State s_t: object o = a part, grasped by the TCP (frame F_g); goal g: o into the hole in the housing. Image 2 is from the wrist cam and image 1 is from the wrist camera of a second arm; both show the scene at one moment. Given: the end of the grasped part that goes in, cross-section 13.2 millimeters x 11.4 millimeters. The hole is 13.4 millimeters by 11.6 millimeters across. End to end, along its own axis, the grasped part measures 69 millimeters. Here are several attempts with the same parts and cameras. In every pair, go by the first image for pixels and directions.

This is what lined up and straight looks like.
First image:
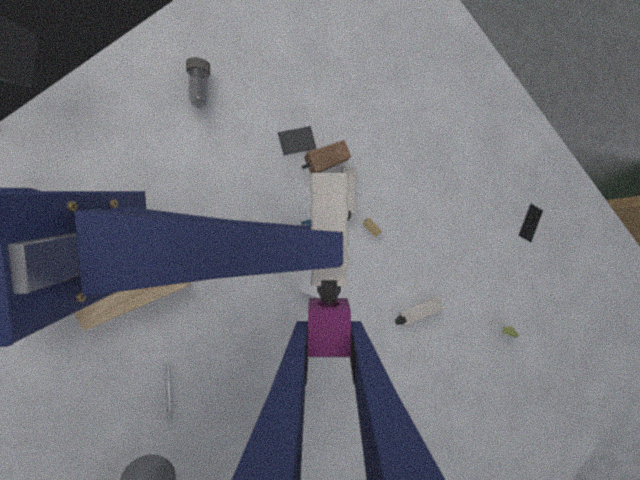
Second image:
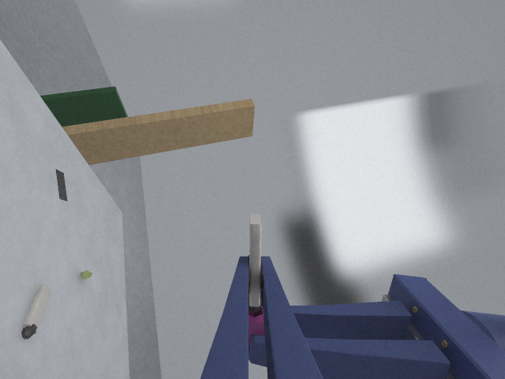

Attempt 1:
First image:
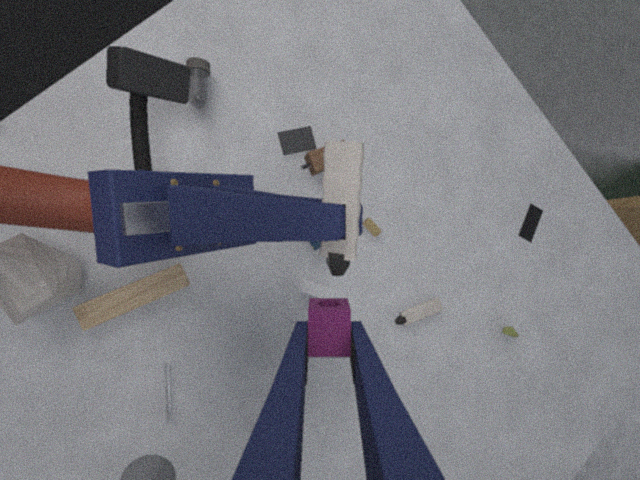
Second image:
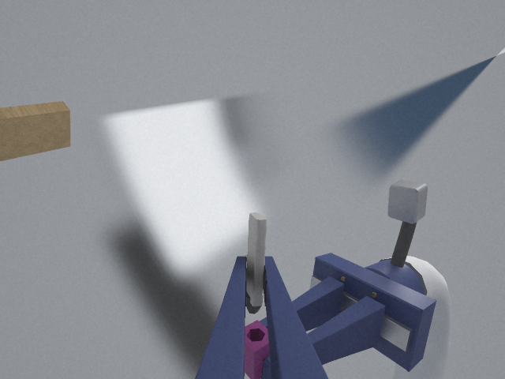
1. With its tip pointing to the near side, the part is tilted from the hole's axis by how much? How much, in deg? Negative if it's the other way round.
-6

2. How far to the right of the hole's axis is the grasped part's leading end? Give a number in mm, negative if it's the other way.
4.3

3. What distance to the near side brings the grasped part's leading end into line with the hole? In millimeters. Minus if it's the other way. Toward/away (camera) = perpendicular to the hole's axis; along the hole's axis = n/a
-0.3

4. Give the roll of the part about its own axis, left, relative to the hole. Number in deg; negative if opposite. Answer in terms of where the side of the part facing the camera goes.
20
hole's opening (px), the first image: (328, 303)
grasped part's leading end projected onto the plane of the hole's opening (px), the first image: (336, 304)
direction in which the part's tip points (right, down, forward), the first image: [-0.04, 0.97, 0.23]
